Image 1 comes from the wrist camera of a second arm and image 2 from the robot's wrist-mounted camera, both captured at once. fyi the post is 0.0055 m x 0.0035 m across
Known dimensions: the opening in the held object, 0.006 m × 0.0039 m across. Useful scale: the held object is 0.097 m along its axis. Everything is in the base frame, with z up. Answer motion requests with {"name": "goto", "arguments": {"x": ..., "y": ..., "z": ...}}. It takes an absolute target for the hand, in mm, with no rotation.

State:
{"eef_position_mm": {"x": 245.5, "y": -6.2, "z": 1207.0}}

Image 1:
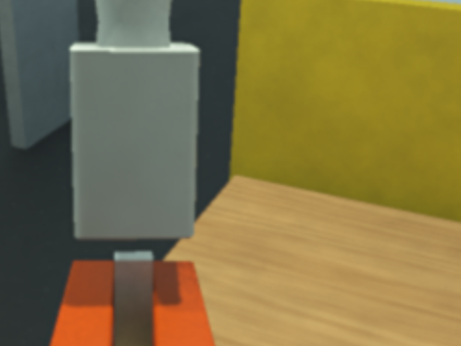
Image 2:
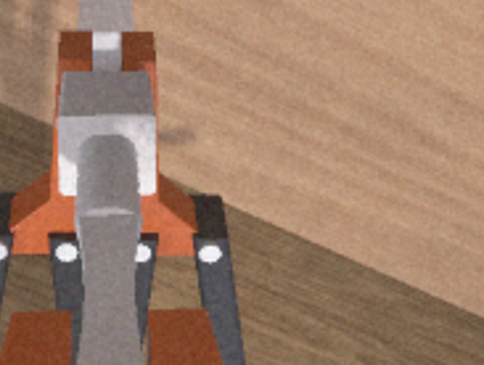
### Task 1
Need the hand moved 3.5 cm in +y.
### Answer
{"name": "goto", "arguments": {"x": 245.5, "y": 28.8, "z": 1207.0}}
